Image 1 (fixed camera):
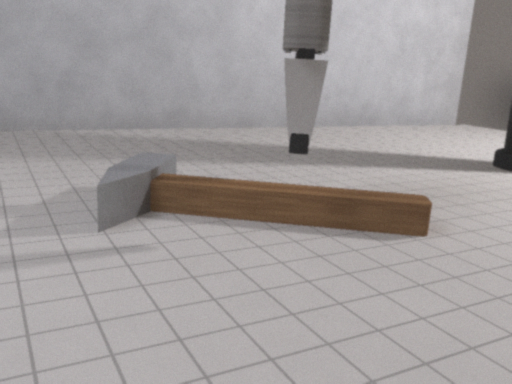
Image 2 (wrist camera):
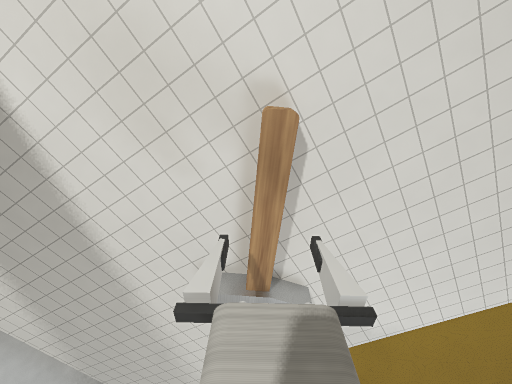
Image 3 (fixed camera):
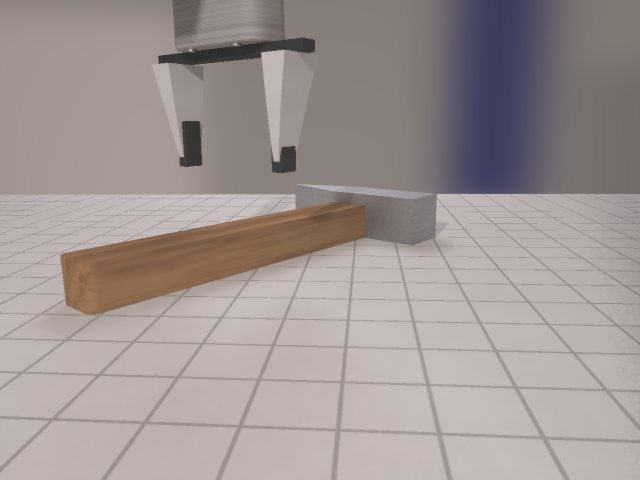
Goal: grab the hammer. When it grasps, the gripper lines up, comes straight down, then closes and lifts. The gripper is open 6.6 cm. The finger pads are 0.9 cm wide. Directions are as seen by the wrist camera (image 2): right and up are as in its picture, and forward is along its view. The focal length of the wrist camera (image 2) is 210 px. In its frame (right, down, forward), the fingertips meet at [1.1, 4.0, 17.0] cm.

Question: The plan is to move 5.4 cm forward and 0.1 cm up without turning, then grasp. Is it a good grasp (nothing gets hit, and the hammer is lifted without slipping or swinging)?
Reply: No

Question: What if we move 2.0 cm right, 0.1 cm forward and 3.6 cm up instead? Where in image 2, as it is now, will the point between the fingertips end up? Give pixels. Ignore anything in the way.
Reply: [294, 196]

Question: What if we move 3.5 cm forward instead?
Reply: [266, 232]
